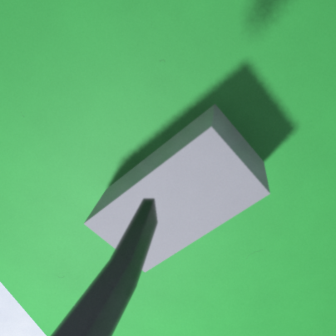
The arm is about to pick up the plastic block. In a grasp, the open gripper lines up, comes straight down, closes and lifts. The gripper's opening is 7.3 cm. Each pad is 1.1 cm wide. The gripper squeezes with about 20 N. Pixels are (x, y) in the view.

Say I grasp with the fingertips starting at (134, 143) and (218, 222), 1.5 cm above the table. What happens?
It's held firmly, and lifts cleanly.
